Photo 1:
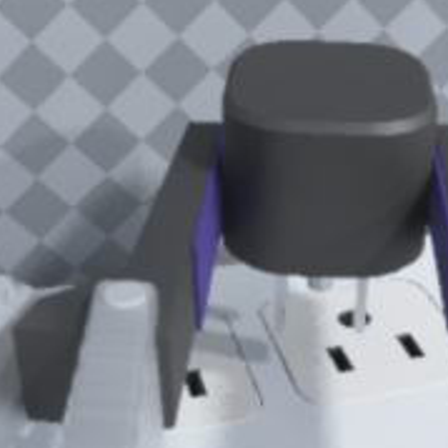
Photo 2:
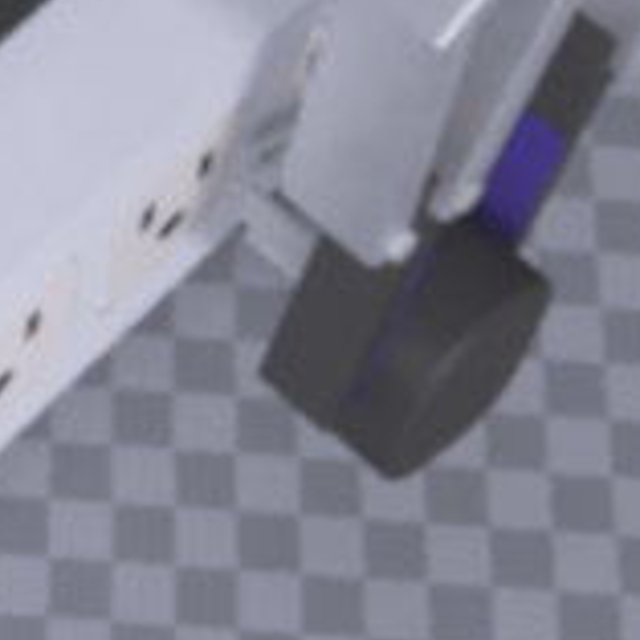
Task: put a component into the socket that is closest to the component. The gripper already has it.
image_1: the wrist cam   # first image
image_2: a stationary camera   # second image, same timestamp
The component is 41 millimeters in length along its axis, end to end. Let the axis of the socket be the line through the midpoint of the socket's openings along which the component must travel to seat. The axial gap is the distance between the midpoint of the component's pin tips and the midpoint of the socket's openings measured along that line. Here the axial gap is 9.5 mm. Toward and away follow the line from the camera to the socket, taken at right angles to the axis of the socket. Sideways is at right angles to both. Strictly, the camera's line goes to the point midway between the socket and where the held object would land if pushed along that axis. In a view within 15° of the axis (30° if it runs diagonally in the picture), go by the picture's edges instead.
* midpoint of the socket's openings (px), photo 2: (174, 206)
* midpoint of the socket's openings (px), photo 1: (365, 336)
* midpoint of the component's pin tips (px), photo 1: (319, 305)
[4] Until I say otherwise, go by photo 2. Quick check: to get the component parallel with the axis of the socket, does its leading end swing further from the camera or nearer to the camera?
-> nearer
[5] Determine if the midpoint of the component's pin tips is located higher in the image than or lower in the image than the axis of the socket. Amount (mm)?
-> higher, 9.1 mm
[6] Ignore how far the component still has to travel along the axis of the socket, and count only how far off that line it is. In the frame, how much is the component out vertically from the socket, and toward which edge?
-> 9.1 mm, toward the top edge
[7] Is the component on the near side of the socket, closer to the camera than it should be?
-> No
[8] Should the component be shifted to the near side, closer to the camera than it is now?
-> Yes
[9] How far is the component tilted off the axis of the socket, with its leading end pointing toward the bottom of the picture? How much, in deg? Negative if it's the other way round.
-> -1
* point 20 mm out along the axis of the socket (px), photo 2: (275, 294)
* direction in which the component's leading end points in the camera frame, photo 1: [-0.04, 0.95, 0.32]
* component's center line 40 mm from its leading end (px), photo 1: (330, 81)
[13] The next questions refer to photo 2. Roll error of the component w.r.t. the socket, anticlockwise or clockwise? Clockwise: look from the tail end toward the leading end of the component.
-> clockwise
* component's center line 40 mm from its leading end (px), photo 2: (470, 382)
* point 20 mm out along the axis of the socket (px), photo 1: (368, 237)
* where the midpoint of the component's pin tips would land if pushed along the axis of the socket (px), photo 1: (319, 351)
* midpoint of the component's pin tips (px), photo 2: (263, 203)
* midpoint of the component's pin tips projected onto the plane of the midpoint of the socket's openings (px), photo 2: (215, 162)
